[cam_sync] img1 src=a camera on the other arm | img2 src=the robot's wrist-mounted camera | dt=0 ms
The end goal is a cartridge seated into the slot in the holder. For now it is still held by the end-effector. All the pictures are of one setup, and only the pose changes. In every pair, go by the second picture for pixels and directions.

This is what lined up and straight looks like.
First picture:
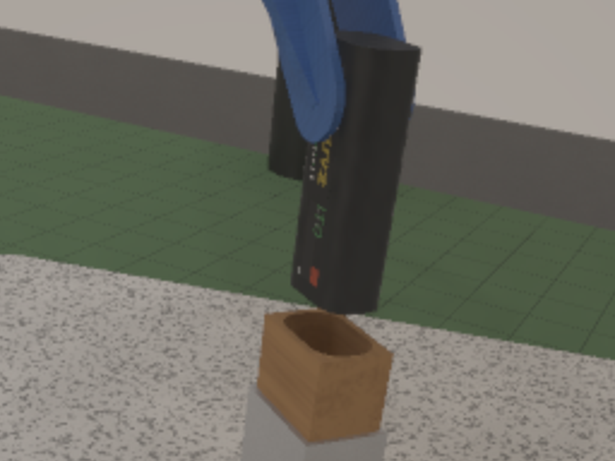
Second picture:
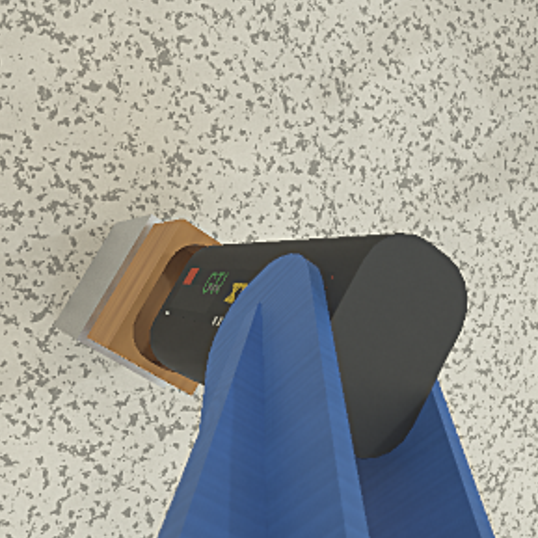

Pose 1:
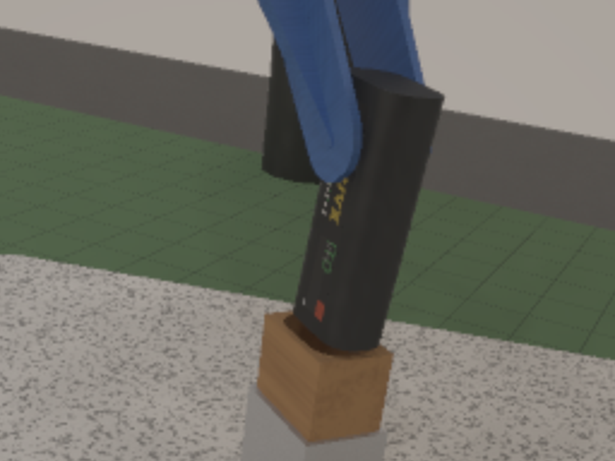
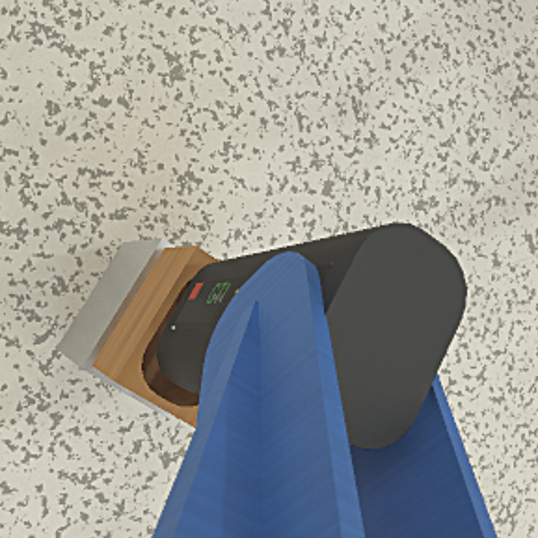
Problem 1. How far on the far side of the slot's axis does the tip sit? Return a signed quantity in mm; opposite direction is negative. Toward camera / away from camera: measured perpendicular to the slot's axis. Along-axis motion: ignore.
0.7
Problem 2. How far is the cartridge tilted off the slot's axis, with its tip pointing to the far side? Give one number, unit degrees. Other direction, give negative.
2.4
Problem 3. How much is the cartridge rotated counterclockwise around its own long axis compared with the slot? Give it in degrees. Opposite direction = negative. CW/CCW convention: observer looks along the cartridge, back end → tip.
1.3
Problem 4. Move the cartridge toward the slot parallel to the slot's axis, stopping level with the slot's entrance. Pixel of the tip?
(206, 326)

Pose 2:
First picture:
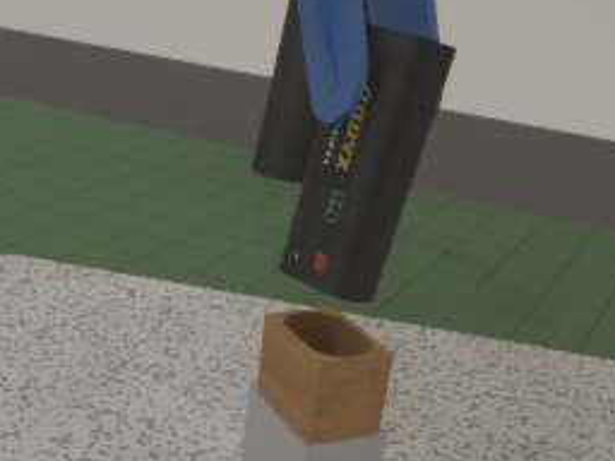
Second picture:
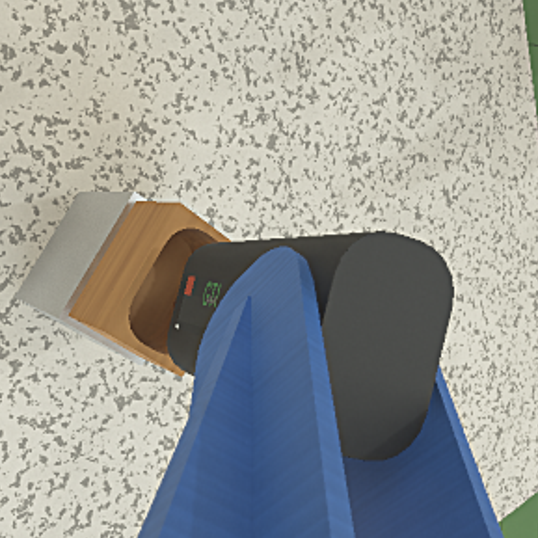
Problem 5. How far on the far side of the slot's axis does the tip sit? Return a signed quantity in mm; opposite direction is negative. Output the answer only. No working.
1.4
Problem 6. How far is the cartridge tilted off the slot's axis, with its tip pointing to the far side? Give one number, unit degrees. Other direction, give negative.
12.5
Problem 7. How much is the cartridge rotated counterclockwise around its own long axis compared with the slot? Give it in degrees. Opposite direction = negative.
16.9
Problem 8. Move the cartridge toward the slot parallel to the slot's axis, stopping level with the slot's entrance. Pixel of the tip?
(183, 302)
